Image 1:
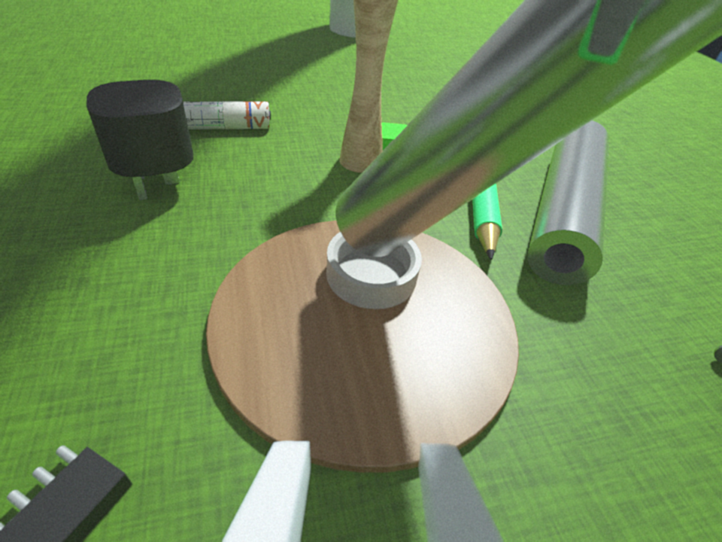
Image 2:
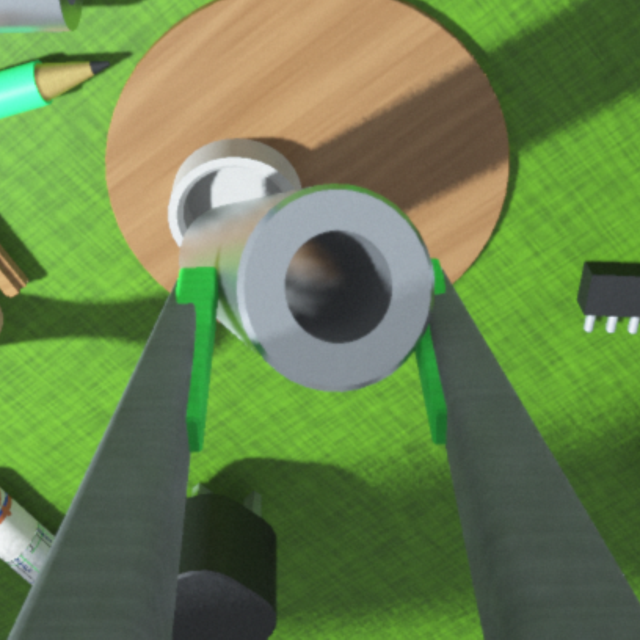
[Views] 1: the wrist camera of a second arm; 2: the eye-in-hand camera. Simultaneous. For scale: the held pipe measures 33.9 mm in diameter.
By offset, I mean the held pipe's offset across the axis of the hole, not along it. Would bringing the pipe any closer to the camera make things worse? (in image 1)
No
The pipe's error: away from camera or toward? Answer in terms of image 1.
Away from the camera.
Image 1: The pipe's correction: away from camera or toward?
Toward the camera.
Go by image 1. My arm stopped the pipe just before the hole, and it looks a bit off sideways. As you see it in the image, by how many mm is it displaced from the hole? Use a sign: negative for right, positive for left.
+3.8 mm
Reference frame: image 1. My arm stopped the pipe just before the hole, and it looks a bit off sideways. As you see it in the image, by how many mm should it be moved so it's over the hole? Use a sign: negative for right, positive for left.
-3.8 mm
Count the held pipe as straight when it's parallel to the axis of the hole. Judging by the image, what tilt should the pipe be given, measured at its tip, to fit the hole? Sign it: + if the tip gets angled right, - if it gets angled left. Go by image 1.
26°
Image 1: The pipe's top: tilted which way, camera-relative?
Toward the camera.
